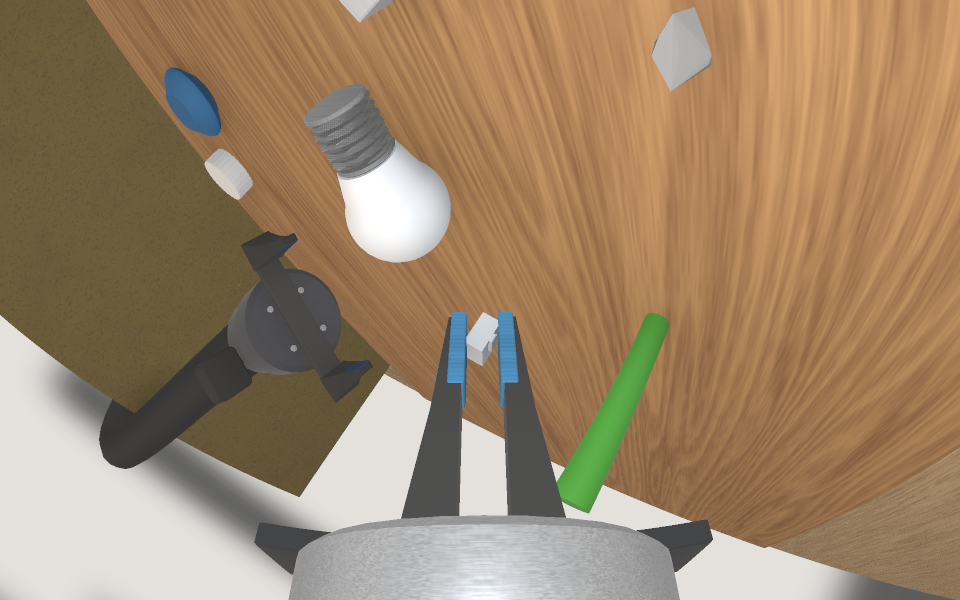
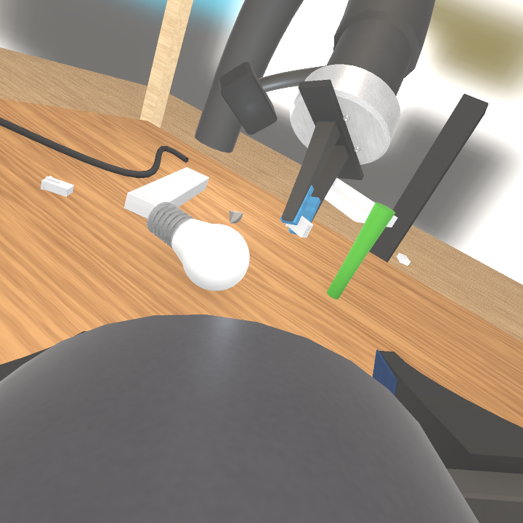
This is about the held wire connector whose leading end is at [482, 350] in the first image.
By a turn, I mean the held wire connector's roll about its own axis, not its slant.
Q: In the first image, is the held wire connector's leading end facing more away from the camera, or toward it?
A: away

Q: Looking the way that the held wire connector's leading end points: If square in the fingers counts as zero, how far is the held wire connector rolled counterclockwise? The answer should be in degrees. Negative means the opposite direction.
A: -31

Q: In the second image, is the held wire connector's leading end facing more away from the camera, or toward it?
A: toward
